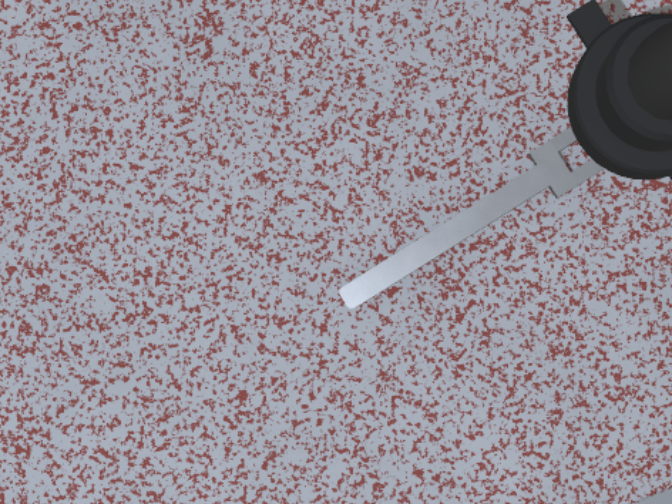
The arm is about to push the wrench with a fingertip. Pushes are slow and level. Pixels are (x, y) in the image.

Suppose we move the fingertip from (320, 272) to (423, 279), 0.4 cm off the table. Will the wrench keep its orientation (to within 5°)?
No
